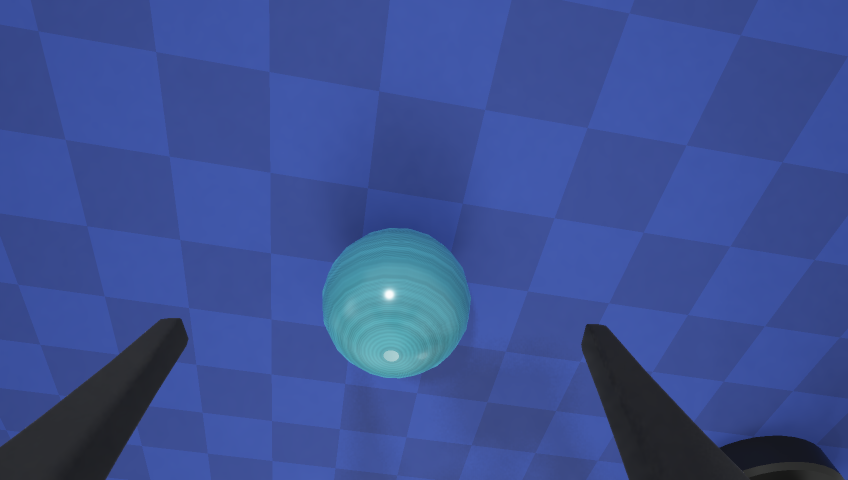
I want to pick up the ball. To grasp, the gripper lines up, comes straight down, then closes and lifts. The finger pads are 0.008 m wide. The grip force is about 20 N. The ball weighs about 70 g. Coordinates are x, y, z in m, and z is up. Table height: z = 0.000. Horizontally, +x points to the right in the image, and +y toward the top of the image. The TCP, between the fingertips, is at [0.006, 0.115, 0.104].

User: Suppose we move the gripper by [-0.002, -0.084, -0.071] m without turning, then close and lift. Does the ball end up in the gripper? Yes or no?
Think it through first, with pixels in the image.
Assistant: Open fingertips: [304, 361] and [500, 364]
Their height above the table: 0.034 m
Way in: clear.
The fingers overlap it by 0.008 m from their tips.
They only catch its edge, so the first finger pushes it aside.
Answer: No
